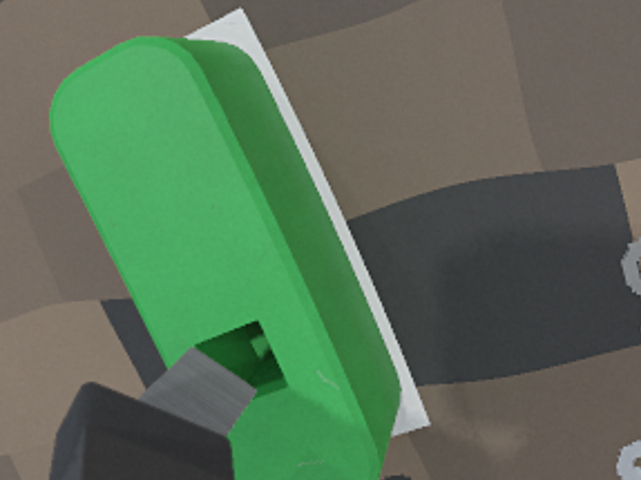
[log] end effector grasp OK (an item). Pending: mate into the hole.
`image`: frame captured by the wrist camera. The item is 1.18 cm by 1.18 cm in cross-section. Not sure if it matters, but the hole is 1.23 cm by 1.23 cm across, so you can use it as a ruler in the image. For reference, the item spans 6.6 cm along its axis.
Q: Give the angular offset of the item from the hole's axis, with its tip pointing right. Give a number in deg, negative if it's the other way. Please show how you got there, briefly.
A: Tip at (205, 397)
10 mm back along its center line: (184, 422)
If it were straight, that would be at (184, 422)
The difference has a component of 0.0 px left
At about 6.72 px/mm, that's 0.0 / 6.72 = 0.0 mm
Its tail end leans asin(0.0 / 10) = 0° that way
Answer: 0
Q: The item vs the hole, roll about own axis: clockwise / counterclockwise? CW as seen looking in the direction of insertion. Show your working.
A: Across its tip, its midline runs from (173, 376) to (238, 419)
Matched to the hole, that would run from (189, 363) to (222, 431)
So it's rolled about 34° counterclockwise
Answer: counterclockwise
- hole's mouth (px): (241, 365)
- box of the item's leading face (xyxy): [156, 346, 257, 447]
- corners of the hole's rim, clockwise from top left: (193, 345), (258, 319), (289, 386), (224, 409)
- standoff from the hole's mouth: 14.1 mm
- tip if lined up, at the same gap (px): (216, 395)
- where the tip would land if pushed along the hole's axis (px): (231, 367)
